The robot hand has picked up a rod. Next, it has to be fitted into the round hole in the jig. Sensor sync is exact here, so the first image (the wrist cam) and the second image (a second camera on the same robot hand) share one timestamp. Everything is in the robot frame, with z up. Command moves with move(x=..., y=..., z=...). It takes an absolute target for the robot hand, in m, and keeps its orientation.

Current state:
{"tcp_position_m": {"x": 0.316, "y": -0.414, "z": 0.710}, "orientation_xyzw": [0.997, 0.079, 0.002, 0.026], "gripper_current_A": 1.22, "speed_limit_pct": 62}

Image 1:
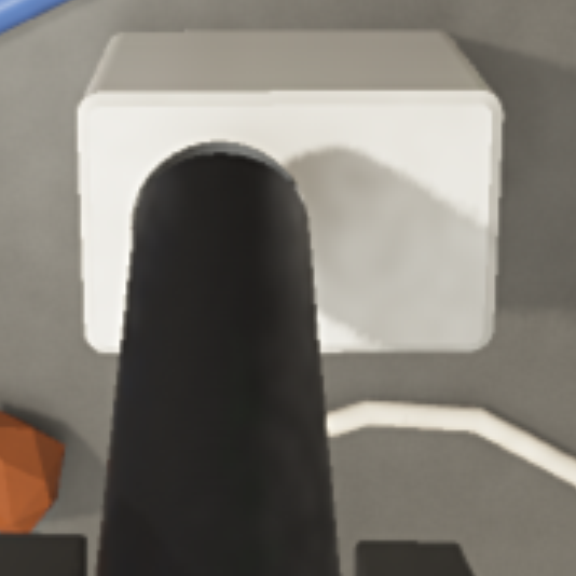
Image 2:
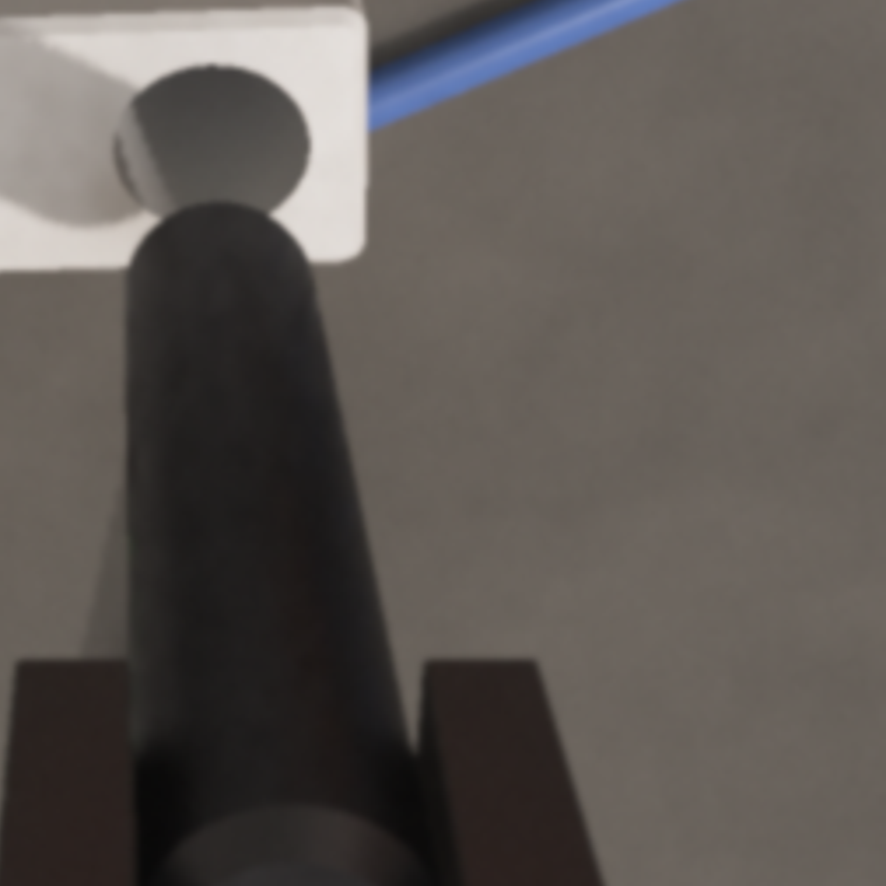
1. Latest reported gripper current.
1.22 A

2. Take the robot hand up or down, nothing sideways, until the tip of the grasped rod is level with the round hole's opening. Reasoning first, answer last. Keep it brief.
Now at {"x": 0.316, "y": -0.414, "z": 0.710}
Move by {"x": 0.000, "y": 0.000, "z": -0.015}
x: 0.316 + 0.000 = 0.316
y: -0.414 + 0.000 = -0.414
z: 0.710 - 0.015 = 0.695
Answer: move(x=0.316, y=-0.414, z=0.695)
